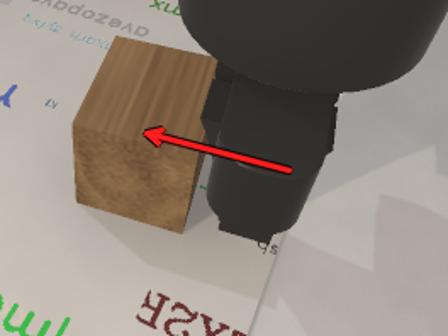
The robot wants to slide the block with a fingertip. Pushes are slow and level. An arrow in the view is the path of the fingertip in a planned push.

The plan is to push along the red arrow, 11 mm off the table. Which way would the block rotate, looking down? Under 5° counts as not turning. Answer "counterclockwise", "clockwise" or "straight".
counterclockwise
